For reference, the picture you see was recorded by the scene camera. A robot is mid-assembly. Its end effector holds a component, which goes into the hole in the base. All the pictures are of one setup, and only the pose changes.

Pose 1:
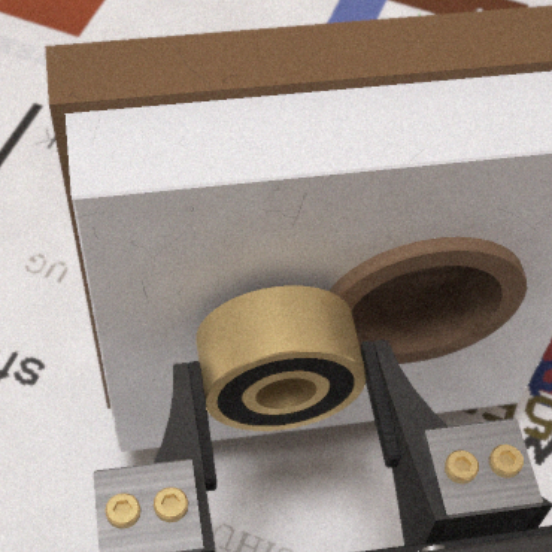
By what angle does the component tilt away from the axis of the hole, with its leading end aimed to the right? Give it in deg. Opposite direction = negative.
0

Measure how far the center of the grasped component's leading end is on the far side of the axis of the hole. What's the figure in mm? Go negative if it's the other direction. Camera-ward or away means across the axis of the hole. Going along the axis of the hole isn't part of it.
-7

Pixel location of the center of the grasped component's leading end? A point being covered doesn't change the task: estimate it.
[274, 330]

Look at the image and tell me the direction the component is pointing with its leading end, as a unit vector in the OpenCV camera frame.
[-0.15, -0.84, 0.52]

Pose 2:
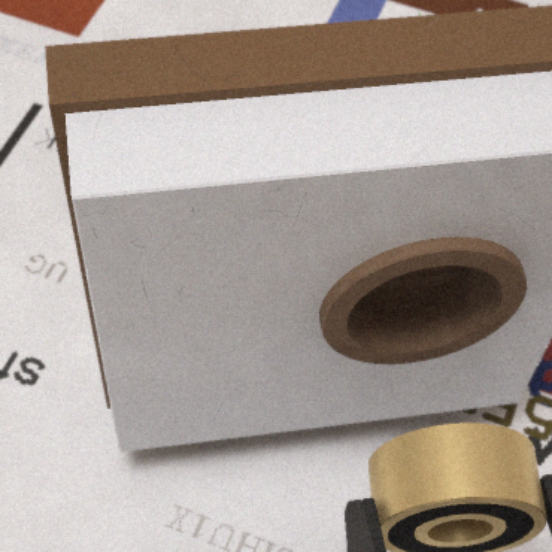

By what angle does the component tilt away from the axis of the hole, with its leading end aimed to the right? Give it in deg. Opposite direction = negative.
7

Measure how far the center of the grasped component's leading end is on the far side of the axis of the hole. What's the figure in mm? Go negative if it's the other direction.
5

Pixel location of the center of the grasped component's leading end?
[450, 459]

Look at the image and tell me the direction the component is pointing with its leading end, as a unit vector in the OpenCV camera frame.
[-0.03, -0.85, 0.53]

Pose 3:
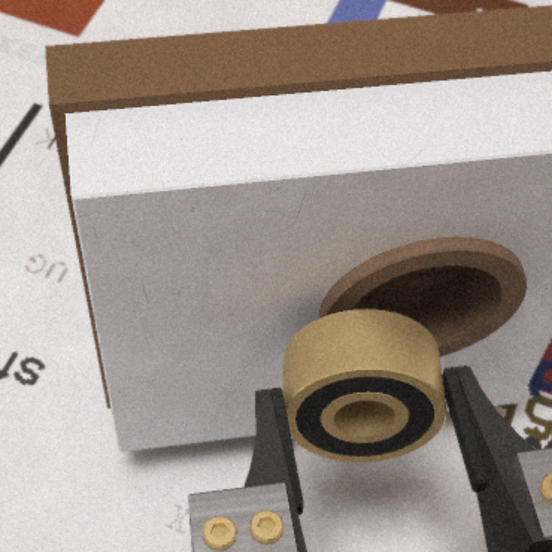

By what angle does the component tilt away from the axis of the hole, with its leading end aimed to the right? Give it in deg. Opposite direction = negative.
7

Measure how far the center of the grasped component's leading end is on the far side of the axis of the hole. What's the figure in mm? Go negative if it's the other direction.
2

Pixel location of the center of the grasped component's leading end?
[360, 360]

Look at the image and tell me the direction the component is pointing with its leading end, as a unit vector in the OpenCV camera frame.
[0.00, -0.76, 0.65]

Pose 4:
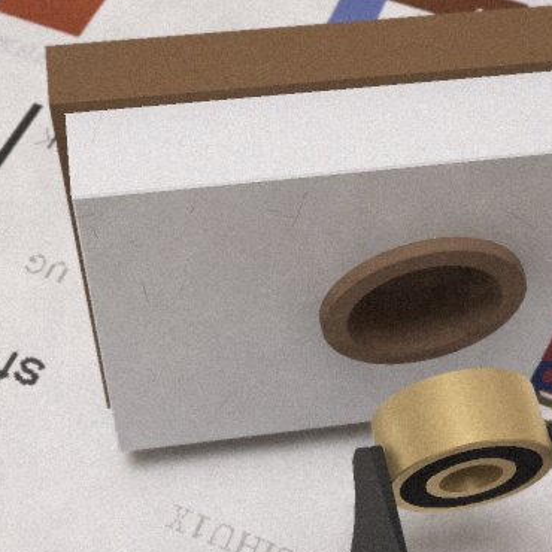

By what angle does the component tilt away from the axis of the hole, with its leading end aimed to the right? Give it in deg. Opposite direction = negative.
0

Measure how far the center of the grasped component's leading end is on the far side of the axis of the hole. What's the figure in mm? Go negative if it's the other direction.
0

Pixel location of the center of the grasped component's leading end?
[451, 409]

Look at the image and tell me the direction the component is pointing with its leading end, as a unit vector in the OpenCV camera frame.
[-0.15, -0.84, 0.52]

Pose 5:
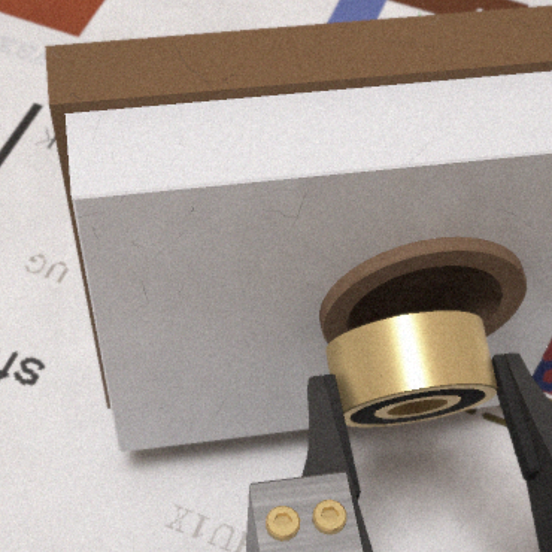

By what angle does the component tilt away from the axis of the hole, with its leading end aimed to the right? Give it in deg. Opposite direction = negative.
4

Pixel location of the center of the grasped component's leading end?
[403, 337]

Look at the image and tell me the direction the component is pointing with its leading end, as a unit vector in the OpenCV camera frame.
[-0.15, -0.95, 0.29]

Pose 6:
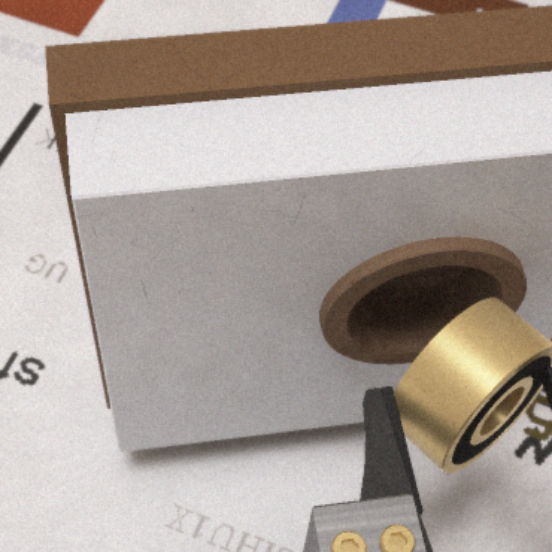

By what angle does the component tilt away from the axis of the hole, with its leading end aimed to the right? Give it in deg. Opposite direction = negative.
-32

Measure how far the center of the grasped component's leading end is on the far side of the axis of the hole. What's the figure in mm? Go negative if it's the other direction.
-3

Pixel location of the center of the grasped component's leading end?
[445, 362]

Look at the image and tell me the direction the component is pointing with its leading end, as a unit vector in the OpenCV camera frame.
[-0.66, -0.62, 0.43]

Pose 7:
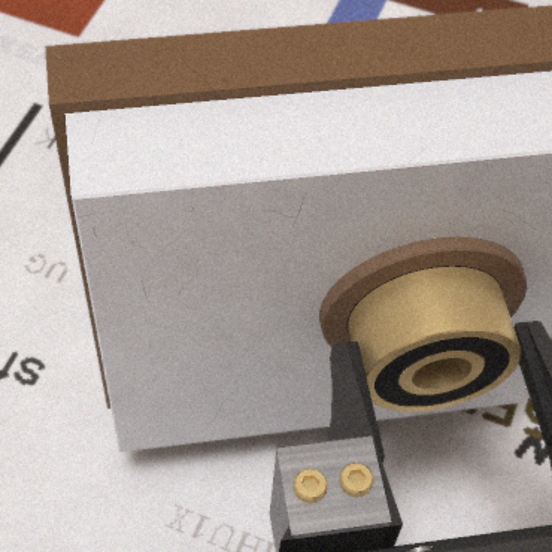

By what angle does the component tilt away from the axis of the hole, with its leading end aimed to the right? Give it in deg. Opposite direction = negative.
0

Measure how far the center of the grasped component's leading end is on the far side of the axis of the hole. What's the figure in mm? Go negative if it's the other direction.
0

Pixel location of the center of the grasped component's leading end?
[424, 312]

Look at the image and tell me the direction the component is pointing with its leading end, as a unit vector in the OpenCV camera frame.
[-0.15, -0.84, 0.52]

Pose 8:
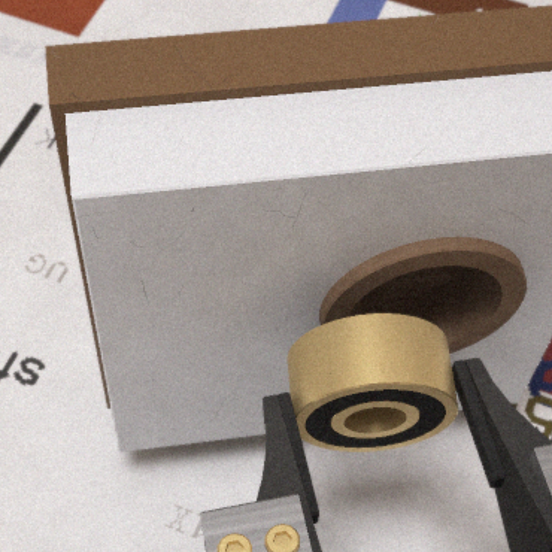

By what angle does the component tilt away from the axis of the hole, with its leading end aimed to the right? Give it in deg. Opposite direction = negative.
6

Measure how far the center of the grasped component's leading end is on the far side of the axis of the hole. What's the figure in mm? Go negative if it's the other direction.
-4

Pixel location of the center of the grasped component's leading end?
[367, 353]

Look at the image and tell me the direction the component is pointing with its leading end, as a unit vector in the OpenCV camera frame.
[-0.06, -0.87, 0.49]
